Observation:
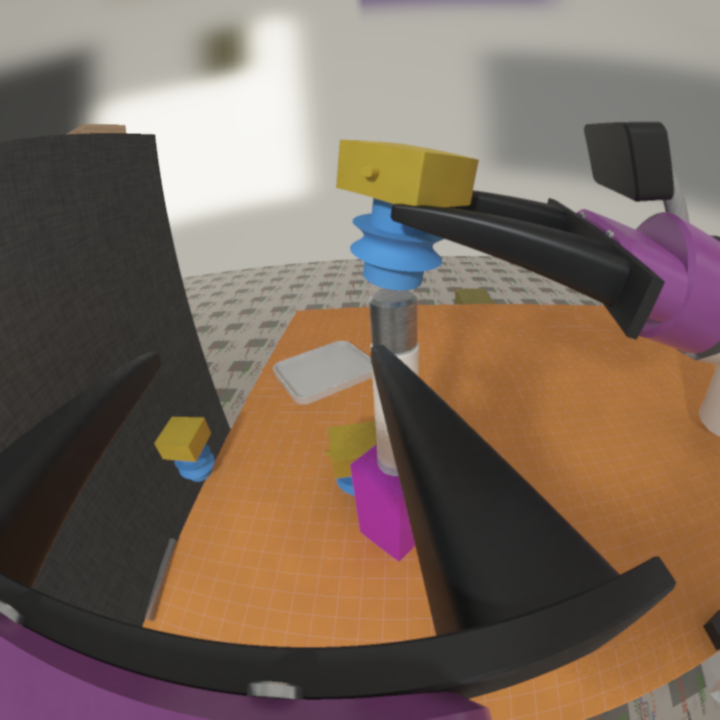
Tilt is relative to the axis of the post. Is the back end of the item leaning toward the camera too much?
Yes
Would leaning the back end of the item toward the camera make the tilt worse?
Yes
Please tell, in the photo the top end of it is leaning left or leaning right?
right
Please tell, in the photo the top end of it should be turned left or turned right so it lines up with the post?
left
